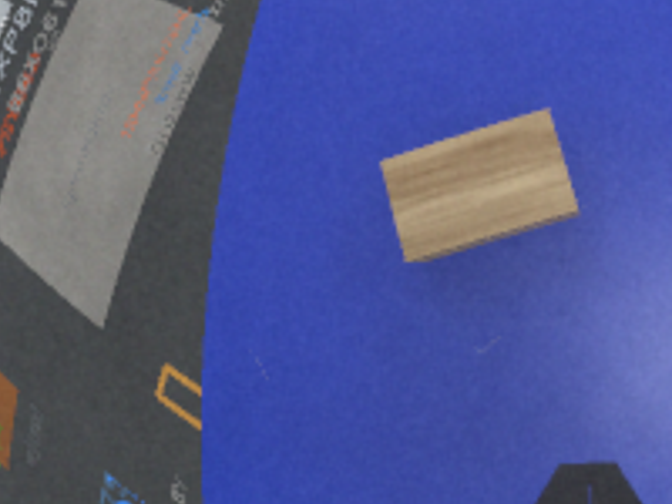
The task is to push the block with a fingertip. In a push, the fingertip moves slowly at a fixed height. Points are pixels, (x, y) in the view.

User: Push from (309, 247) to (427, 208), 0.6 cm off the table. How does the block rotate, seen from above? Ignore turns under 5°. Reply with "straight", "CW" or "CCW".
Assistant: straight
